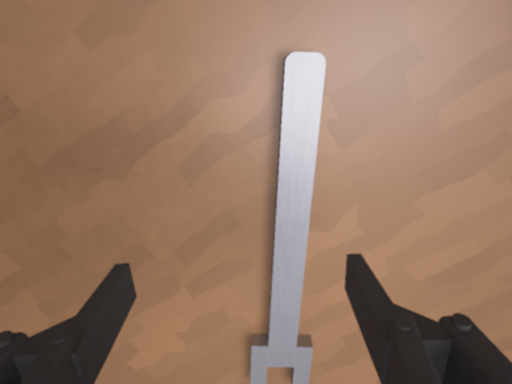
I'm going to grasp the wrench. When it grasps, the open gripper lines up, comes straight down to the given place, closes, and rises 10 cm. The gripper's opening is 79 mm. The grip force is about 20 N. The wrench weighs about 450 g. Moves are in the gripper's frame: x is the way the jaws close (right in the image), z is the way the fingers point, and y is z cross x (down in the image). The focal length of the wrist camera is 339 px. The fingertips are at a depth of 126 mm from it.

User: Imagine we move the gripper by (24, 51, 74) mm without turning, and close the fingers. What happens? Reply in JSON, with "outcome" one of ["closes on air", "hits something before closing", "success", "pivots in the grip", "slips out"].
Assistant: {"outcome": "success"}

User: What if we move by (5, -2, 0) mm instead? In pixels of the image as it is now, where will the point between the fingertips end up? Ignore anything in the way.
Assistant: (250, 271)

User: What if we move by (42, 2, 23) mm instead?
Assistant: (338, 244)

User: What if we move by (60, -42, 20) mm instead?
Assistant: (393, 143)

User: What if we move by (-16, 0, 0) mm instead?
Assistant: (196, 277)

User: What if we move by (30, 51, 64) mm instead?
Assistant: (298, 278)

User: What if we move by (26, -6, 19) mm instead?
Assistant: (302, 232)

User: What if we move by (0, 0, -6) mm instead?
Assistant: (238, 285)
